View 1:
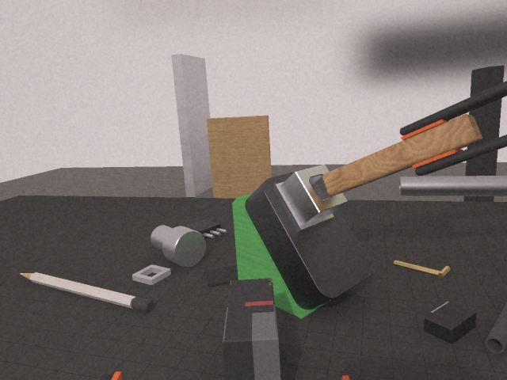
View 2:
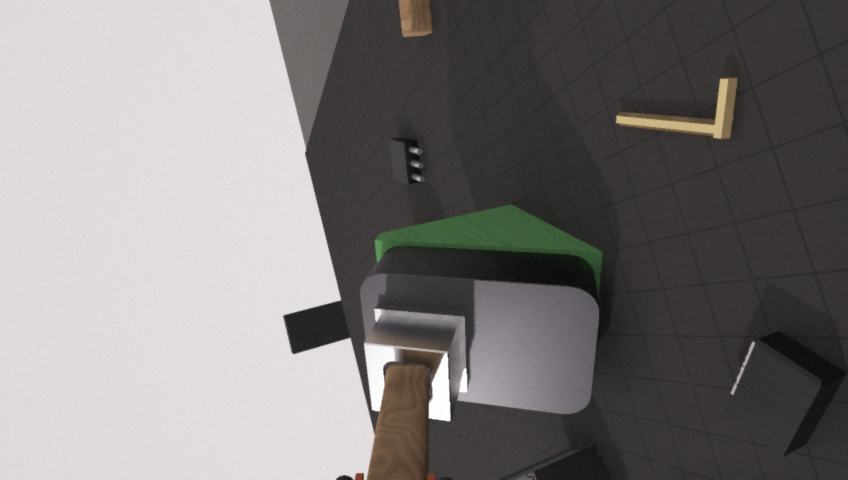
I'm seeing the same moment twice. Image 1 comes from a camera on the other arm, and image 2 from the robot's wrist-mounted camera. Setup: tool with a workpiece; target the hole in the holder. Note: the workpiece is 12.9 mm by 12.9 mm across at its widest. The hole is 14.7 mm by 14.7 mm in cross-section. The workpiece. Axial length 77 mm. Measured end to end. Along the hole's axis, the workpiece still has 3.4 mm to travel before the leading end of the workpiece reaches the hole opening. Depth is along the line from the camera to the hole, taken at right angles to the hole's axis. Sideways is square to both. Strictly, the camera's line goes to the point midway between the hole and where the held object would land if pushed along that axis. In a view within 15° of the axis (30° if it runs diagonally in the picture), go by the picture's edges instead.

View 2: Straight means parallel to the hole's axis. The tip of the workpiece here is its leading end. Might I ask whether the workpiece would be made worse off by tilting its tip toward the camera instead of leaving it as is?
No

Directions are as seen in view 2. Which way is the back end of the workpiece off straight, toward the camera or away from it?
Toward the camera, by 14°.

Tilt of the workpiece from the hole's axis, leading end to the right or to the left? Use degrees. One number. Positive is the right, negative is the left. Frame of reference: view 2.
-9

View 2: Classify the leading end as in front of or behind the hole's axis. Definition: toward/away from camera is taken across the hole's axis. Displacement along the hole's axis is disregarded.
in front

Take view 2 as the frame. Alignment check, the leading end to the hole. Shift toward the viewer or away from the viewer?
away
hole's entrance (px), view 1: (322, 186)
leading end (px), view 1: (330, 184)
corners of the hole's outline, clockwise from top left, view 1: (307, 178), (323, 173), (336, 195), (320, 200)
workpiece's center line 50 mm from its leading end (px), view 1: (415, 150)
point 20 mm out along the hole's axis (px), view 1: (345, 167)
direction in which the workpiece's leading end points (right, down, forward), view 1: [-0.69, 0.32, 0.65]
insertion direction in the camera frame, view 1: [-0.49, 0.50, 0.72]
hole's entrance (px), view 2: (407, 383)
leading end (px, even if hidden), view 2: (408, 383)
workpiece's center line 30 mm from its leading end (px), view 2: (401, 449)
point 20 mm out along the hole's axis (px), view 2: (388, 431)
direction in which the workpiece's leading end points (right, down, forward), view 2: [0.02, -0.25, 0.97]
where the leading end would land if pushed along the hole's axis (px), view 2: (411, 376)
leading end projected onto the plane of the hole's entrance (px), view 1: (326, 187)
